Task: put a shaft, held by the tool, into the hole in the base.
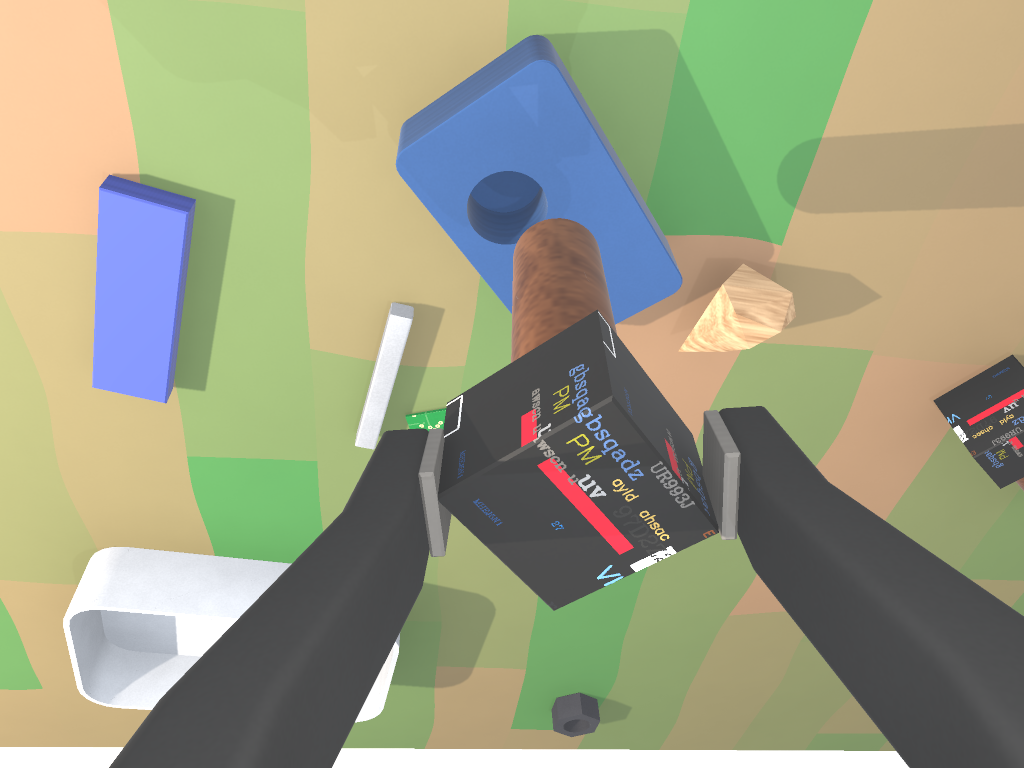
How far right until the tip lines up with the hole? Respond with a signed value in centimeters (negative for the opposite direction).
-1.17
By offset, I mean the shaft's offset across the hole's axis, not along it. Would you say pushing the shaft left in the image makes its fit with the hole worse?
No
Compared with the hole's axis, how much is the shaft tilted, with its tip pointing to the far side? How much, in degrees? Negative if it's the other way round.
+7
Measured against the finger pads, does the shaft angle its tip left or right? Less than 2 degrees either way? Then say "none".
none
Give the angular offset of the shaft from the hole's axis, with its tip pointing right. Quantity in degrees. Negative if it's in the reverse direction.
+2
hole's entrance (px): [507, 209]
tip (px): [556, 259]
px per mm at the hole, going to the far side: 3.1
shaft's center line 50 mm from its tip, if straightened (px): [578, 380]
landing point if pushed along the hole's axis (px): [546, 205]
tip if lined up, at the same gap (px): [512, 263]
